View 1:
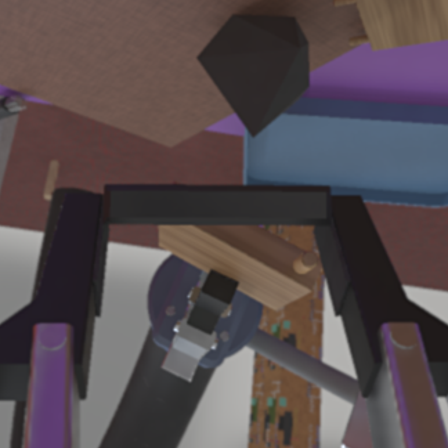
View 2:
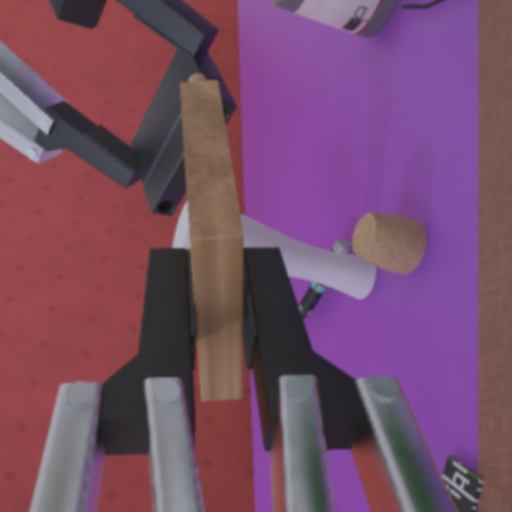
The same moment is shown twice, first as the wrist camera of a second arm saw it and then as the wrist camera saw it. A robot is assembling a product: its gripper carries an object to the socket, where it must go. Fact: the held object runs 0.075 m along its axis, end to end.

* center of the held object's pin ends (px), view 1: [247, 225]
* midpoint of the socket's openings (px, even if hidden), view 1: [205, 208]
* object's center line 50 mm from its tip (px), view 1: [228, 255]
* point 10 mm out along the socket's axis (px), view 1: [203, 209]
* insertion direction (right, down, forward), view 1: [0.04, -0.10, -0.99]
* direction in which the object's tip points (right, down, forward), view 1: [0.04, -0.32, -0.95]
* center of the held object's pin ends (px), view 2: [200, 139]
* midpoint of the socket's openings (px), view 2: [191, 163]
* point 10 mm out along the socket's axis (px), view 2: [199, 183]
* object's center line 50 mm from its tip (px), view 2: [211, 250]
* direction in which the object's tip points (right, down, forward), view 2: [-0.03, -0.64, 0.77]
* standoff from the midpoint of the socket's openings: 4.7 mm
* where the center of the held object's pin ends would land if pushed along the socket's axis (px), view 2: [196, 130]
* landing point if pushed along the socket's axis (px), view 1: [249, 225]
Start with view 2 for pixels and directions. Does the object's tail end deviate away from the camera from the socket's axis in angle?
no
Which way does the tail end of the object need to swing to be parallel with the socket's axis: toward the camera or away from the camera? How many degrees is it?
away, 9 degrees
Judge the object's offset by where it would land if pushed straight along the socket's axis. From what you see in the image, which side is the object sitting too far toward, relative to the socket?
The right
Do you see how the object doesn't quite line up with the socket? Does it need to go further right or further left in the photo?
It needs to go further left.
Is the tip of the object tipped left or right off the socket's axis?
right
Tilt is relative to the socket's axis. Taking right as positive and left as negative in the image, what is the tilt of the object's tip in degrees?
9°
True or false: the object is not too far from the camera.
True
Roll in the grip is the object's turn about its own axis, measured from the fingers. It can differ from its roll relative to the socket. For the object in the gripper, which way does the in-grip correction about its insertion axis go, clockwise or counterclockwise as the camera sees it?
clockwise
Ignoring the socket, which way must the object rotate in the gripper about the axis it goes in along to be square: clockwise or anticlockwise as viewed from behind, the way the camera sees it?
clockwise
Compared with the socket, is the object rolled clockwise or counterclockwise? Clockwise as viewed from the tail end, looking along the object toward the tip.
counterclockwise
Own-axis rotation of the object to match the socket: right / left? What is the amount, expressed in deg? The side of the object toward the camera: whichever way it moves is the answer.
right, 29 degrees
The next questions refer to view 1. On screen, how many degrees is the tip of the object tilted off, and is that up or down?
13°, up
